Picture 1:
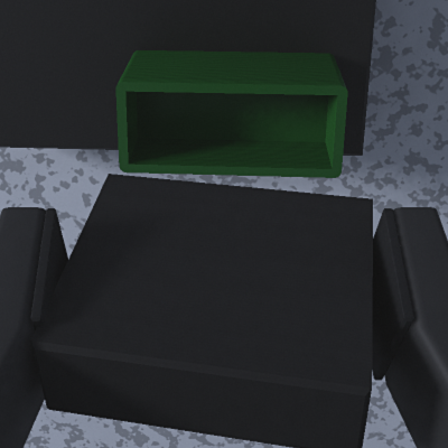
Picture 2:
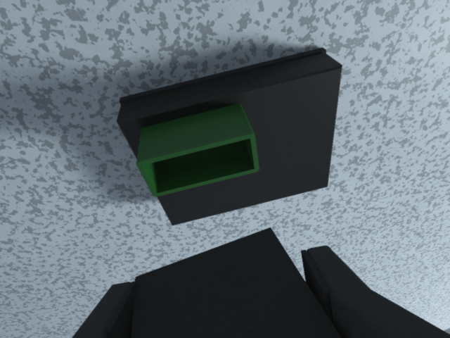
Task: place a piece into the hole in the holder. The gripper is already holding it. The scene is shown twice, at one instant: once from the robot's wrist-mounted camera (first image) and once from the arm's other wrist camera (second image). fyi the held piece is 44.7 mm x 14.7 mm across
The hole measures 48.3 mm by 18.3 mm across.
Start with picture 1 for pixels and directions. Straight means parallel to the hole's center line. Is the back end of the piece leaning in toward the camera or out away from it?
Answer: away

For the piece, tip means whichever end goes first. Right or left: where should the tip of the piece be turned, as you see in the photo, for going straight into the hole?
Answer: left

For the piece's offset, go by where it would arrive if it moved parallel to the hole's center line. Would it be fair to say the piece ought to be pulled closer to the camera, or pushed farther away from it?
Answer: pushed

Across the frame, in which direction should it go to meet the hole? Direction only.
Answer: left
